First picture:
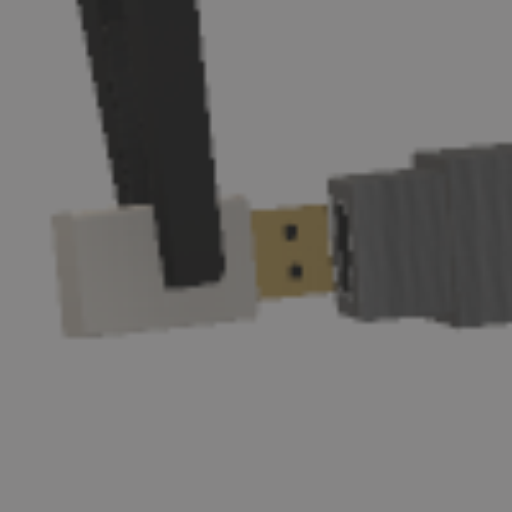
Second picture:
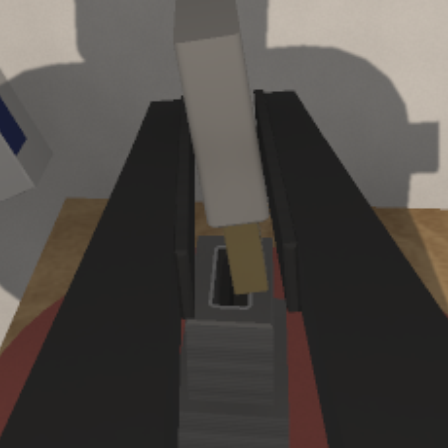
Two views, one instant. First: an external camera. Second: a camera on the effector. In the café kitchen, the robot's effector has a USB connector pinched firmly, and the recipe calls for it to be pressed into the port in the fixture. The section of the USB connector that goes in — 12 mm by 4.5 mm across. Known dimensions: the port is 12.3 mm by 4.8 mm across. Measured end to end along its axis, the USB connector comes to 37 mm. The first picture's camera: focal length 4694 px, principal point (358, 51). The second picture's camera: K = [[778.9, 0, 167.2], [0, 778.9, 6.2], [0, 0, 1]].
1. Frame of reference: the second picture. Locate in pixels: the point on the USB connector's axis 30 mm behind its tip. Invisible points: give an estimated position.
(214, 68)
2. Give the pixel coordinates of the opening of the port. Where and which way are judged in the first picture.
(344, 249)
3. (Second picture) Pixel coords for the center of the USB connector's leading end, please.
(248, 264)
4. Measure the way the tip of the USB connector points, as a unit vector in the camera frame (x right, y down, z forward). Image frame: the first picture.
[0.90, -0.08, 0.42]
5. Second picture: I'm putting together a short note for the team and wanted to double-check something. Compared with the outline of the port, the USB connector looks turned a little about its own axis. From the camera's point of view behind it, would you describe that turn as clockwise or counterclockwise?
Counterclockwise
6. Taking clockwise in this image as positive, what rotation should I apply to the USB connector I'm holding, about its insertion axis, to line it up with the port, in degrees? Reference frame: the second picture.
+5°
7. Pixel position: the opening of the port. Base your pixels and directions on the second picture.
(232, 275)
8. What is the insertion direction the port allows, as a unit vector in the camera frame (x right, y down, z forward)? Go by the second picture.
[0.05, 0.94, 0.33]
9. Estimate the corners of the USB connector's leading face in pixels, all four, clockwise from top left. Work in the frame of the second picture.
(230, 240), (261, 236), (269, 292), (234, 296)
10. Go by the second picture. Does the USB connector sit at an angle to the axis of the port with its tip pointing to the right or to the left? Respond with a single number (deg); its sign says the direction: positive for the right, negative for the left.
7
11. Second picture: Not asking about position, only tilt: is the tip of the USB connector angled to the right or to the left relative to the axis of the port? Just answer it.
Right
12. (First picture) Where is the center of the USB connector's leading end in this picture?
(324, 248)
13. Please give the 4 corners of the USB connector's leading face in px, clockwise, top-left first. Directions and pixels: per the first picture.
(313, 204), (327, 203), (335, 292), (322, 292)
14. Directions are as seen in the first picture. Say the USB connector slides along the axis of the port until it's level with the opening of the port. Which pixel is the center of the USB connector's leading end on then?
(339, 246)
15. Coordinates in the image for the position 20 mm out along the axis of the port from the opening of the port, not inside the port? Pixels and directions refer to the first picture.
(202, 264)
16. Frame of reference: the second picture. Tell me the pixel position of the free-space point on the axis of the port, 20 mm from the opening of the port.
(229, 149)
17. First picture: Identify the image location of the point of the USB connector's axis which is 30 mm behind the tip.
(119, 270)
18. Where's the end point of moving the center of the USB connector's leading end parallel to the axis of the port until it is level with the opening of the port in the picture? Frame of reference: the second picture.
(248, 277)
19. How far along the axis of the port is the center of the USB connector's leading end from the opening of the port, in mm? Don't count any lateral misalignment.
2.1 mm
